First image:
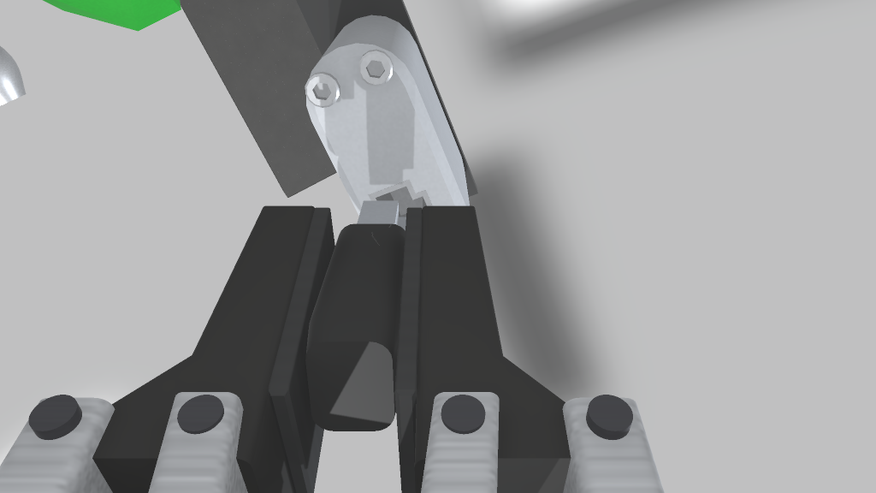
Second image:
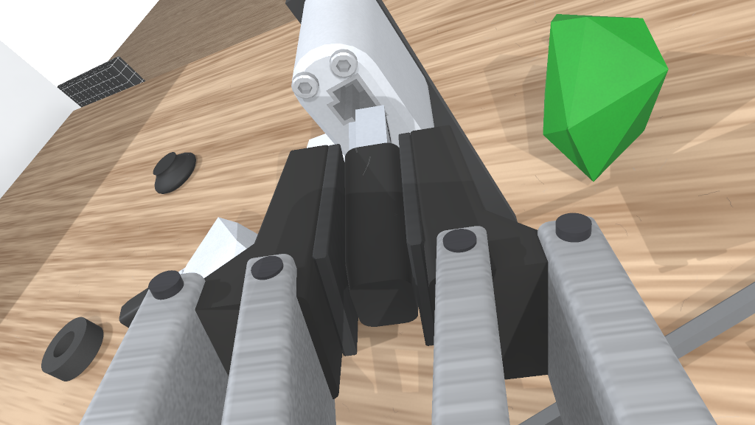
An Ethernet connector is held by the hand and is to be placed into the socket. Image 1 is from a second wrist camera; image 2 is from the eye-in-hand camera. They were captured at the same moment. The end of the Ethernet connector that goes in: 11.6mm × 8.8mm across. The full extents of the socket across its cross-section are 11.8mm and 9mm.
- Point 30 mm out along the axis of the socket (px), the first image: (396, 293)
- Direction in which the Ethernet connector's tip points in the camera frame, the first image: [0.00, -0.43, 0.90]
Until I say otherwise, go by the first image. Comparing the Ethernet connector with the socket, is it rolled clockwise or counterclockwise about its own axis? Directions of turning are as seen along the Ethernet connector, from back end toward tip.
Clockwise
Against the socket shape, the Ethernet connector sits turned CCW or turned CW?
CW
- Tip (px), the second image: (374, 126)
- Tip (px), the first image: (382, 228)
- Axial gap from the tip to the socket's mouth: 8.4 mm
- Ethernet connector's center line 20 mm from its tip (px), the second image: (377, 186)
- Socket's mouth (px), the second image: (357, 103)
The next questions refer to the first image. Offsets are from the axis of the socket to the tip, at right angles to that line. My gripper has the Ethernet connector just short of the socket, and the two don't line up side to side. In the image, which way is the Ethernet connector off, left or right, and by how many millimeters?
Left, 3.7 mm
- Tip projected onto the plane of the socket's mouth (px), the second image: (373, 105)
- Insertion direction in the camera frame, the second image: [-0.02, -0.71, 0.70]
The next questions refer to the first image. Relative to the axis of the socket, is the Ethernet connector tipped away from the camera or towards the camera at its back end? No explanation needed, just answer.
Towards
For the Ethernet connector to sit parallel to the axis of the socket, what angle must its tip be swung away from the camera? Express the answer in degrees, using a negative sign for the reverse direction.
-2
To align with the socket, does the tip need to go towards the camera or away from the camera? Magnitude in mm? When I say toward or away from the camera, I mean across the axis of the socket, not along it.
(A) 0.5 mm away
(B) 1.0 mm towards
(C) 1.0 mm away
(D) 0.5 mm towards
C
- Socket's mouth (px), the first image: (402, 216)
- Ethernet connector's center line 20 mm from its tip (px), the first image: (372, 277)
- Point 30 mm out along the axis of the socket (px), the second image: (357, 187)
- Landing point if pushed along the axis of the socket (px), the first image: (384, 210)
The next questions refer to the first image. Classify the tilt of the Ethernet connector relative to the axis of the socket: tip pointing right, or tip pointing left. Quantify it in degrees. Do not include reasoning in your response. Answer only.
1 degree right
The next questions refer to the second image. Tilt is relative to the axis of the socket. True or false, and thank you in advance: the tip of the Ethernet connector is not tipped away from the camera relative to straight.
True
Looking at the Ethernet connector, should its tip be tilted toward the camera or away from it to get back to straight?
away
